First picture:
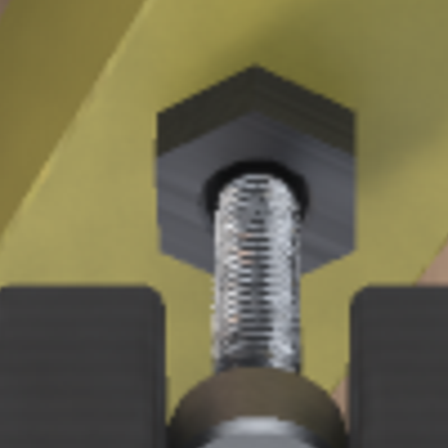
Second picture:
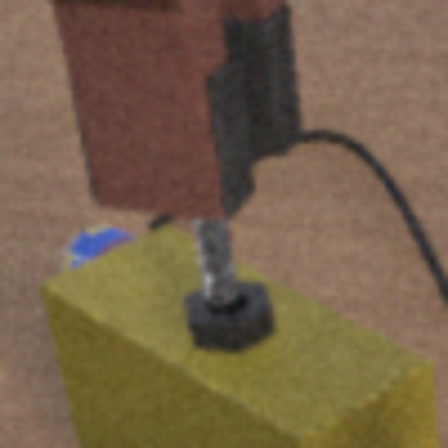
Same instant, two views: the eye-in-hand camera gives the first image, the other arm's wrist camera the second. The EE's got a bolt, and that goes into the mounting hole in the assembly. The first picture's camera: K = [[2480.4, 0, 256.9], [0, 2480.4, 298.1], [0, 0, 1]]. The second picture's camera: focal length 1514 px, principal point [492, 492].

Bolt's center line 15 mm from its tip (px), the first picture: [257, 340]
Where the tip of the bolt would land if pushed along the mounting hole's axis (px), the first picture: [257, 195]
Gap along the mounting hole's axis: 1.3 mm
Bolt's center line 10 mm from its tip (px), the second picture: [214, 243]
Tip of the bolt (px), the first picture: [257, 205]
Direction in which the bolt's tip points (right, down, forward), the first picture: [0.00, -0.63, 0.78]
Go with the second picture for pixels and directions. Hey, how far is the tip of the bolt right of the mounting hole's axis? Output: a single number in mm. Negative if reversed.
-0.8
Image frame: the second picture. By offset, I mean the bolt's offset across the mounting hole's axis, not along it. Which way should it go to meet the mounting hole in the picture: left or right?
Right
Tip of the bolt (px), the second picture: [221, 294]
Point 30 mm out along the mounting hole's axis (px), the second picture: [203, 143]
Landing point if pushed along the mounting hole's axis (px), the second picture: [222, 300]
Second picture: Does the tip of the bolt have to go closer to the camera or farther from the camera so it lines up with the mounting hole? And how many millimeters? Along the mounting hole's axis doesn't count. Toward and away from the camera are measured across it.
0.5 mm closer
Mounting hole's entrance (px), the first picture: [256, 205]
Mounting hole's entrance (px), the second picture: [227, 301]
